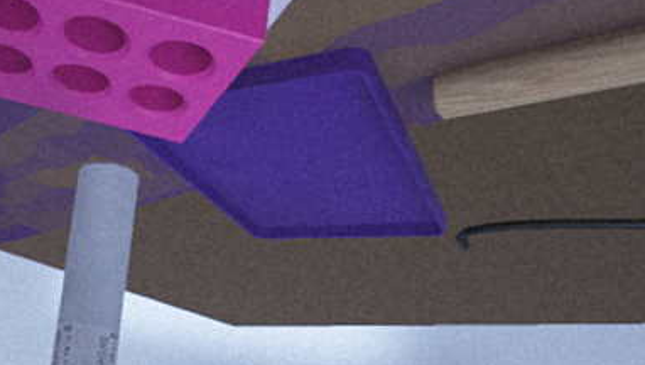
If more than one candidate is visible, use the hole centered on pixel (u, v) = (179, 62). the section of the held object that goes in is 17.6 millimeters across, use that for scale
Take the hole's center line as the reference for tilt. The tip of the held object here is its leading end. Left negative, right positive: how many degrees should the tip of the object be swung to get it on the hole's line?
3°
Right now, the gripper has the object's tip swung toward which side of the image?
Left
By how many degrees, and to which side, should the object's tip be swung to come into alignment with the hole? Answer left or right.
3 degrees, right
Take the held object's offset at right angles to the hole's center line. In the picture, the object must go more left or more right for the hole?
More right
